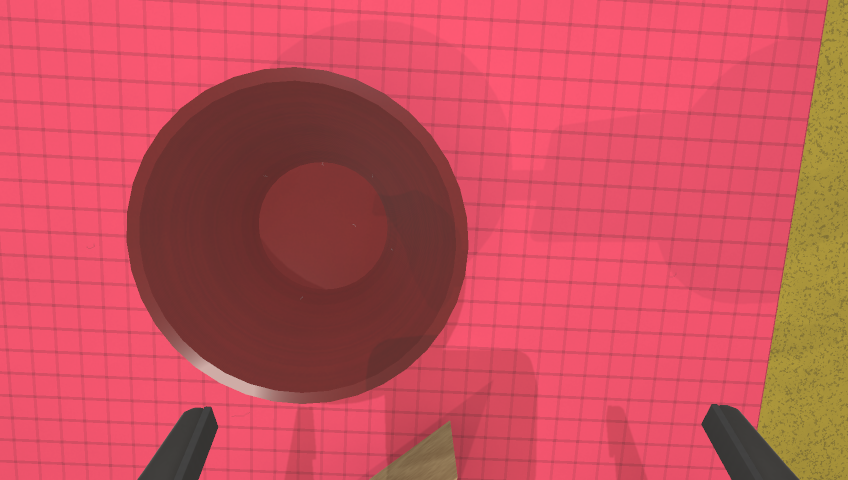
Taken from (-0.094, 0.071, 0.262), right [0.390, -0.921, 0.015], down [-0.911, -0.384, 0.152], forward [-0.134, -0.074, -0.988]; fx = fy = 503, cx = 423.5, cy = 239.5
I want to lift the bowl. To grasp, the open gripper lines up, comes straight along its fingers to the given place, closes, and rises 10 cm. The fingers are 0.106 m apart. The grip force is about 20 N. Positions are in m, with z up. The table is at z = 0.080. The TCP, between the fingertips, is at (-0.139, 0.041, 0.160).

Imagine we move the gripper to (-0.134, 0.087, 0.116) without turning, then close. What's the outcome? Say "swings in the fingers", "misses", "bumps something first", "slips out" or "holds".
holds
